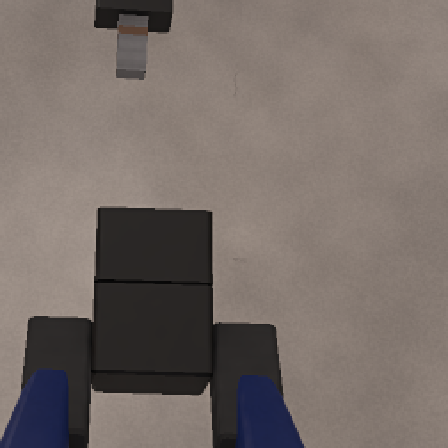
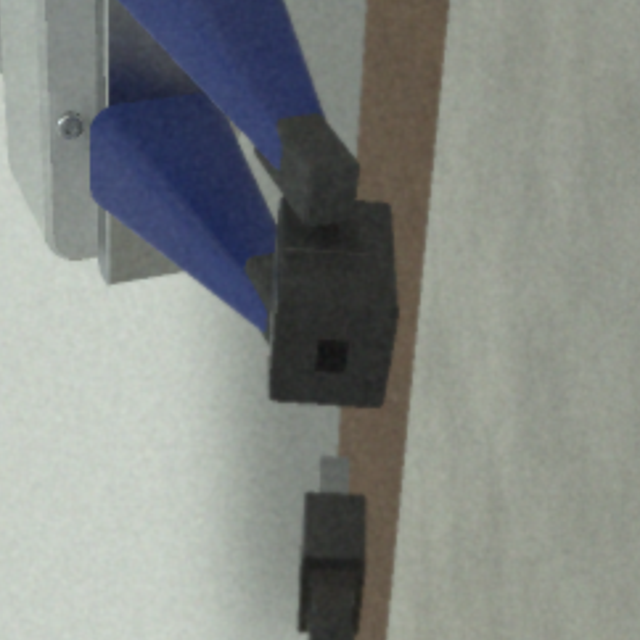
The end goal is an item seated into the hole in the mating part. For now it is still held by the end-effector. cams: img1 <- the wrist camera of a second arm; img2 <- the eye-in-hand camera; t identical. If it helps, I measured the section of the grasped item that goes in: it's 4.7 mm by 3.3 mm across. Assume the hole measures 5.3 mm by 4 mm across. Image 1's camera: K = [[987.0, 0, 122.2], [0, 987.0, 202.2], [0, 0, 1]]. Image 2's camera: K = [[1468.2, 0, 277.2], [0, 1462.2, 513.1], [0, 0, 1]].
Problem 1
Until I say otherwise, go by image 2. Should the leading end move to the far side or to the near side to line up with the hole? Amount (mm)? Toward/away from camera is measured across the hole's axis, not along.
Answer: 4.0 mm to the far side
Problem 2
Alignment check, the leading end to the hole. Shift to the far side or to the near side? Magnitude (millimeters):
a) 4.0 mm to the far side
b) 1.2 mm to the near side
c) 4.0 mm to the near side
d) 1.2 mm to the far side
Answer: a
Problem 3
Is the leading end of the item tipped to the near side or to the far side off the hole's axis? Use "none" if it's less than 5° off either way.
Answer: none
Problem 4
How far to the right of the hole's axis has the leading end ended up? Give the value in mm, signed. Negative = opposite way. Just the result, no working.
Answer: 0.0
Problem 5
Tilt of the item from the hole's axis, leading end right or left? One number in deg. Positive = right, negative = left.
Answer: +2
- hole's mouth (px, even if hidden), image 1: (152, 226)
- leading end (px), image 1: (130, 74)
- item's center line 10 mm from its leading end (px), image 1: (133, 19)
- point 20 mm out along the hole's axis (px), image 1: (154, 107)
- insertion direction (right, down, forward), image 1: [-0.03, 0.93, -0.36]
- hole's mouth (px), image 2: (331, 356)
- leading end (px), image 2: (333, 470)
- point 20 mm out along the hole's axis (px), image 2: (333, 462)
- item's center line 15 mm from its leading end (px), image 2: (331, 567)
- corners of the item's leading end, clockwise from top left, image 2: (320, 454), (349, 456), (346, 485), (318, 483)
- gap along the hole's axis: 25.5 mm
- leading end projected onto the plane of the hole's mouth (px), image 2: (331, 331)
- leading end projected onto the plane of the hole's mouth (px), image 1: (126, 224)
